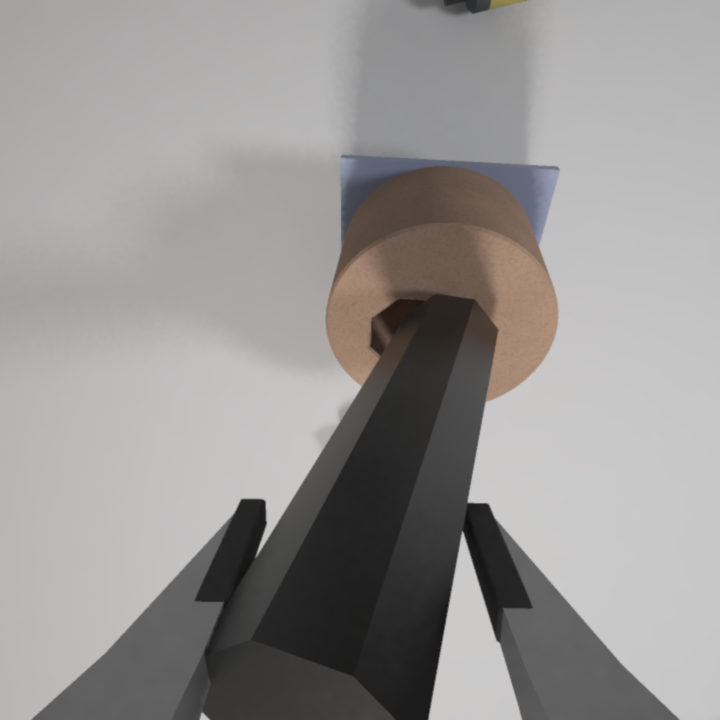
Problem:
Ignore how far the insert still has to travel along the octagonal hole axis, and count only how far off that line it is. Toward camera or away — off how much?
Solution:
6 mm toward the camera.

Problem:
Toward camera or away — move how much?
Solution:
6 mm away from the camera.

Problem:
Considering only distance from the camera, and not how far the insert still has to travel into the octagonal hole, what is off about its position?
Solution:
It is too close to the camera

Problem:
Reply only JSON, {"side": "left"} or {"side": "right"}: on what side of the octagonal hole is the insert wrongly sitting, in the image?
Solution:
{"side": "right"}

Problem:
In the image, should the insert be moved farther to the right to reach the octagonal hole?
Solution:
No

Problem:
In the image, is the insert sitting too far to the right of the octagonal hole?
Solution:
Yes

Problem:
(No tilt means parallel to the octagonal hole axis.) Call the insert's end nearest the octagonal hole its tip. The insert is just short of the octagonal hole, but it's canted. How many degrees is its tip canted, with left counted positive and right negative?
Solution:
-11°

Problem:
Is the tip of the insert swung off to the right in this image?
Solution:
Yes.

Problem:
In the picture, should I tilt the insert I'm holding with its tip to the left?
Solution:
Yes

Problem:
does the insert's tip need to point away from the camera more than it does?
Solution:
no
